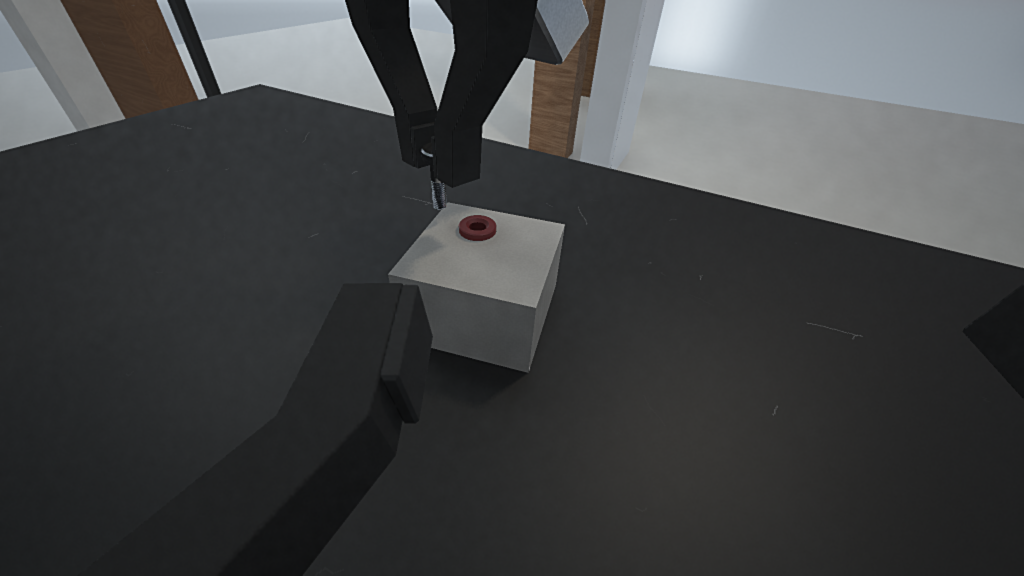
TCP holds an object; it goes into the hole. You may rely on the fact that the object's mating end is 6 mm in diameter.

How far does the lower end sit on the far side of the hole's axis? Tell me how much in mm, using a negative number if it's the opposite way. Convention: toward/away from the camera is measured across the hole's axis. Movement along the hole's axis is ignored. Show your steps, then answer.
Lower end at [439, 206], hole at [477, 224]
Gap along the axis ≈ 3.9 mm
Pushed straight in, it lands at [440, 214]
Its miss has a component of 11.2 px farther from the camera
Scale that way ≈ 1.24 px/mm
Offset = 11.2 / 1.24 = 9.0 mm
So: 9.0
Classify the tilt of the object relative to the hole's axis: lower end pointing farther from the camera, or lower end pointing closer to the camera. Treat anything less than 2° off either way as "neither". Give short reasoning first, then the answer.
Lower end at [439, 206]
10 mm back along its center line: [438, 185]
If it were straight, that would be at [438, 184]
The difference has a component of 1.0 px closer to the camera
At about 1.14 px/mm, that's 1.0 / 1.14 = 0.9 mm
Its rear end leans asin(0.9 / 10) = 5° that way, so its lower end points farther from the camera
So: Farther
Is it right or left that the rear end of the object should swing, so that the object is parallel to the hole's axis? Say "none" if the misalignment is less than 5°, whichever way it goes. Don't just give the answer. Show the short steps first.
Lower end at [439, 206]
10 mm back along its center line: [438, 185]
If it were straight, that would be at [438, 184]
The difference has a component of 0.4 px right
At about 2.46 px/mm, that's 0.4 / 2.46 = 0.2 mm
Its rear end leans asin(0.2 / 10) = 1° that way, so its lower end points left
So: none
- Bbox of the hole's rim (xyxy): [468, 219, 486, 229]
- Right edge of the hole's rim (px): [486, 224]
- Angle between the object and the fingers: 8°
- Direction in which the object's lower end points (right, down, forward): [-0.08, 0.70, 0.71]
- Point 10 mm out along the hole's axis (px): [477, 203]
